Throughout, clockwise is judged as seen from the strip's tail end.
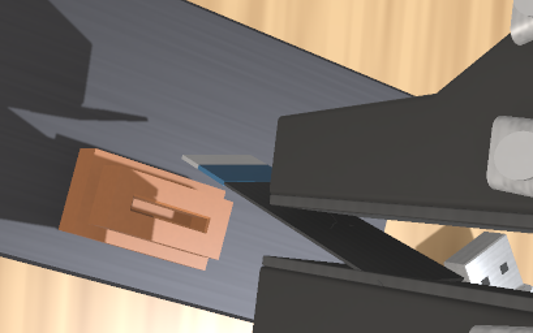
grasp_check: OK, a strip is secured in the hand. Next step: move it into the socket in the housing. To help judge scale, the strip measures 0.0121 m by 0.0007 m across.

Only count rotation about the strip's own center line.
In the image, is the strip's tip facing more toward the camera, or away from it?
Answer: Away
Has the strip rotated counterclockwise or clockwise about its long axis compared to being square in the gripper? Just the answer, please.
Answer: Counterclockwise
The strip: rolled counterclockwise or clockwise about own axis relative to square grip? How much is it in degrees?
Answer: Counterclockwise, 8.0 degrees
